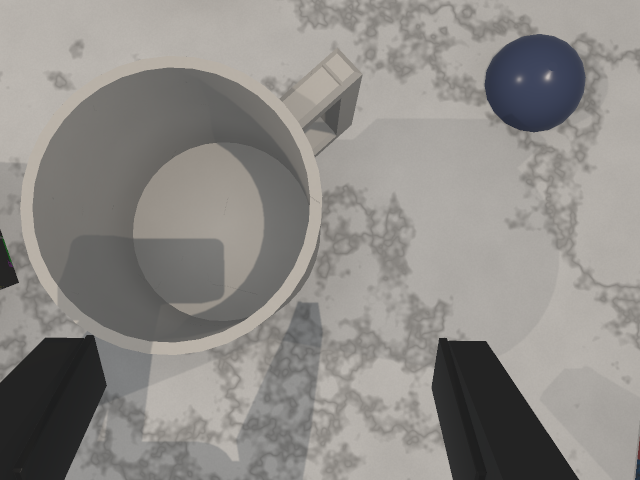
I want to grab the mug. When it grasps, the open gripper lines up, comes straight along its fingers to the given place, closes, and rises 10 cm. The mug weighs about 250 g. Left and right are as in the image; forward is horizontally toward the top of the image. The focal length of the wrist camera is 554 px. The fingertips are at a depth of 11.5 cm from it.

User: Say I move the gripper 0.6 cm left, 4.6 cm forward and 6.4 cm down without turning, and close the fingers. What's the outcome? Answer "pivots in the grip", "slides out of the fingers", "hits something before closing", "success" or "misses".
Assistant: success

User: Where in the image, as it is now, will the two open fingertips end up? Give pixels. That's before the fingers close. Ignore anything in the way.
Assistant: (162, 190) and (372, 192)

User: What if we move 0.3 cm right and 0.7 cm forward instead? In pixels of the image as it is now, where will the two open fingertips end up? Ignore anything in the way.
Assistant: (117, 325) and (449, 328)
